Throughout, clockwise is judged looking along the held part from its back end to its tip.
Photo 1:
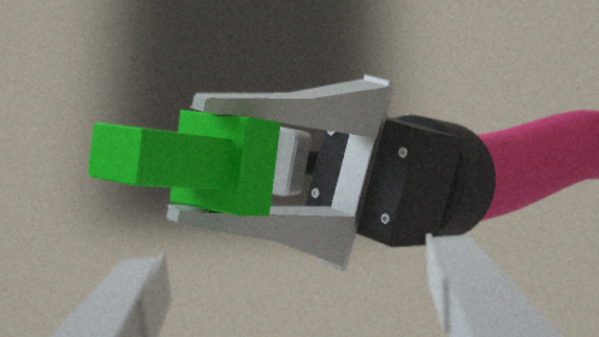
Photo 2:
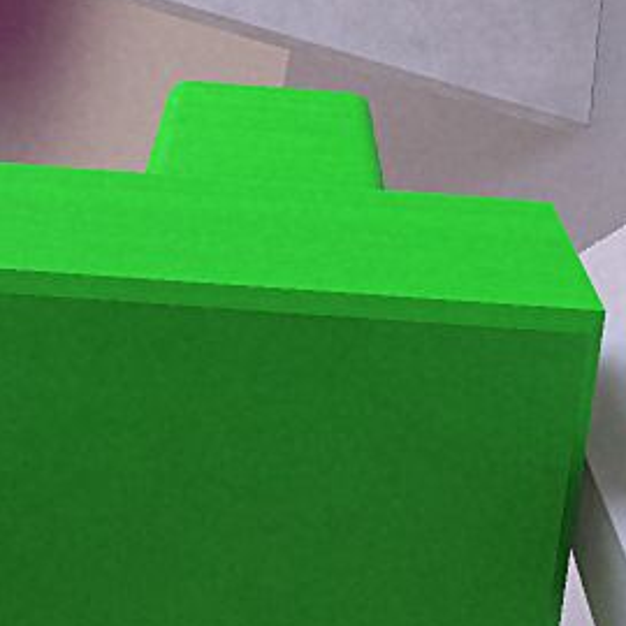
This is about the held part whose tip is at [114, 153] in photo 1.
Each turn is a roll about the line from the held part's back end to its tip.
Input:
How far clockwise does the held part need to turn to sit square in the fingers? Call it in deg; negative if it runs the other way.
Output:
-8.7
